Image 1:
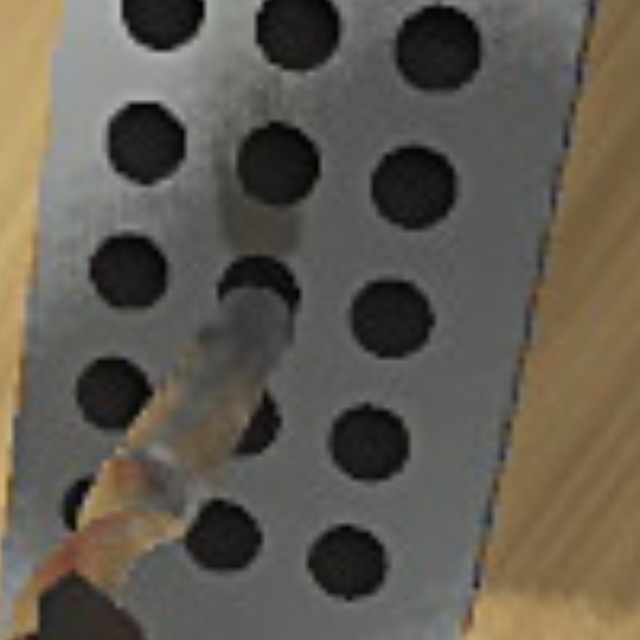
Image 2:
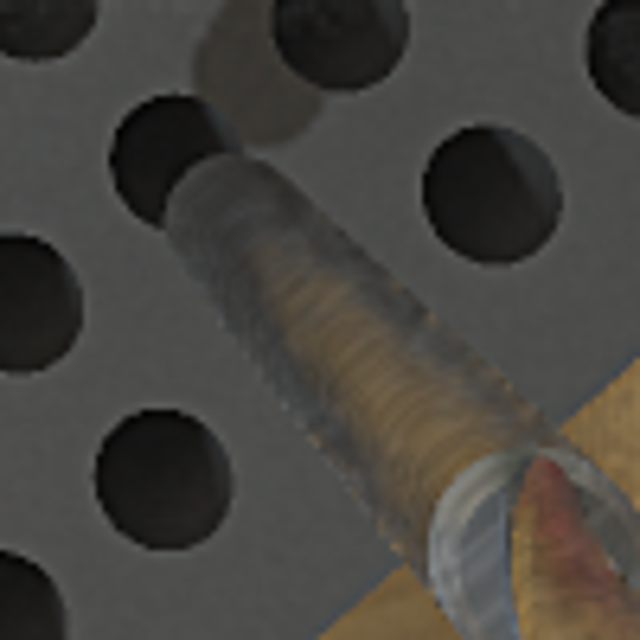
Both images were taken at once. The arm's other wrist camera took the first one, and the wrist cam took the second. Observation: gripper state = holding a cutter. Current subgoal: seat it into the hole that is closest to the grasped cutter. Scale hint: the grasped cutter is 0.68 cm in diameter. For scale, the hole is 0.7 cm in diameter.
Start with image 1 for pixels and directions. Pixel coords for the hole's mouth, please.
x=258, y=295
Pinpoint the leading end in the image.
x=254, y=324
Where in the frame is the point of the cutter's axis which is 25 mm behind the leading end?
x=190, y=426
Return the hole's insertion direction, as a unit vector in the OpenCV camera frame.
[0.28, -0.36, 0.89]
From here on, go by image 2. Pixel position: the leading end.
x=233, y=223
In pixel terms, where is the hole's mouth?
x=178, y=163
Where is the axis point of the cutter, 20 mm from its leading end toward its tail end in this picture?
x=360, y=363
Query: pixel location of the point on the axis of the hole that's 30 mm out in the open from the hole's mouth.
x=354, y=356
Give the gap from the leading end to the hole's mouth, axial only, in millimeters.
8.2
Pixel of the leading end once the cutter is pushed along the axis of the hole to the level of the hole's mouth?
x=193, y=180
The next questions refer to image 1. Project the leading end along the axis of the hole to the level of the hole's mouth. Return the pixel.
x=271, y=297
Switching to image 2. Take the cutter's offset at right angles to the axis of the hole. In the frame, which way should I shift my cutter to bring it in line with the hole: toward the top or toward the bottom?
top
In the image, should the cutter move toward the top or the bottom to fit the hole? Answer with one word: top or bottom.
top
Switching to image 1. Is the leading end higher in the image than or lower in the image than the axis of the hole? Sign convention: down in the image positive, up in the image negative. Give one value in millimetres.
+0.1
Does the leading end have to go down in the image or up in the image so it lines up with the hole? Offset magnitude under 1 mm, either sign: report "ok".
ok
